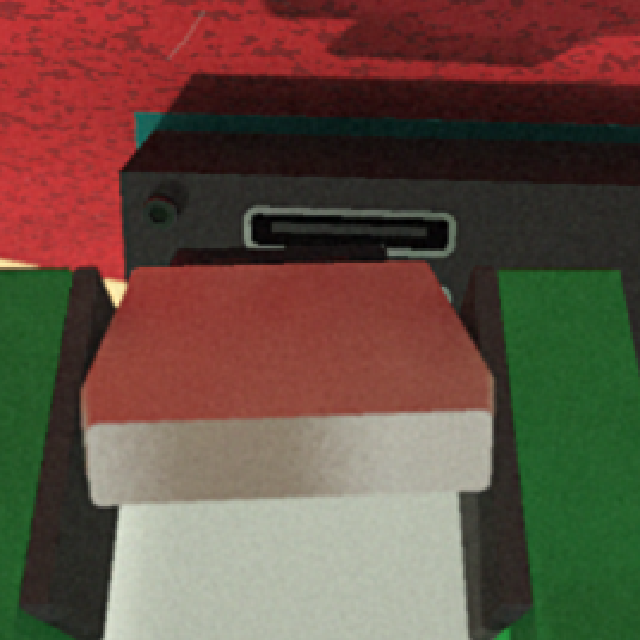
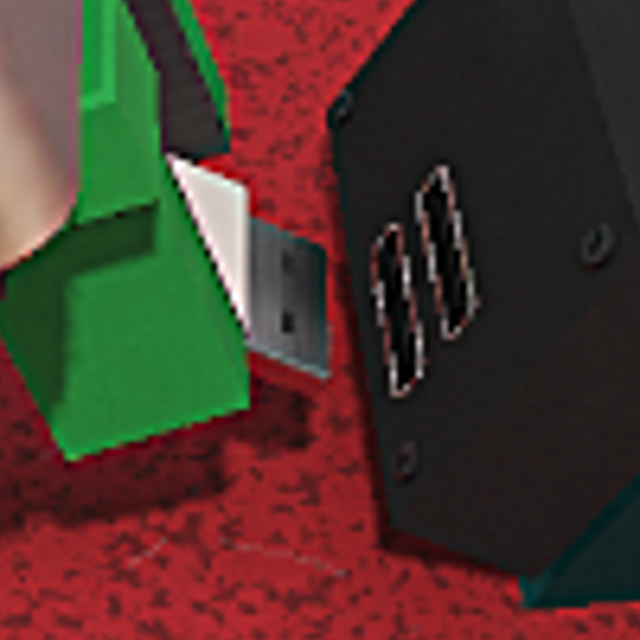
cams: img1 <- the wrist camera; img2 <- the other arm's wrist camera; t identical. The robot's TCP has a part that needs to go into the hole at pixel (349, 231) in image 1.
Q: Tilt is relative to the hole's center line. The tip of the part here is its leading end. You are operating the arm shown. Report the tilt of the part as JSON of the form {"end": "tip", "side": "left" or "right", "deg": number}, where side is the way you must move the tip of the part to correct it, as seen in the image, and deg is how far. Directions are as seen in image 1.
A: {"end": "tip", "side": "right", "deg": 5}

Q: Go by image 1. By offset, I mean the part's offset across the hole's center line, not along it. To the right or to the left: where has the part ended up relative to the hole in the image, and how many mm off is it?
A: To the left, 8.4 mm

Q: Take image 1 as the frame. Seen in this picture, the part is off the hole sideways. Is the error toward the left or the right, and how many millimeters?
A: Toward the left, 8.4 mm

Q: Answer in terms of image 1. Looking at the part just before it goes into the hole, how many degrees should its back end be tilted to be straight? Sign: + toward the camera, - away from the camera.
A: -6°

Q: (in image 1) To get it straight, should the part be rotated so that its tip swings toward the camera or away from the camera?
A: Toward the camera

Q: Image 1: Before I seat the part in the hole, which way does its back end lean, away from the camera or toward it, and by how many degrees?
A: Toward the camera, by 6 degrees.
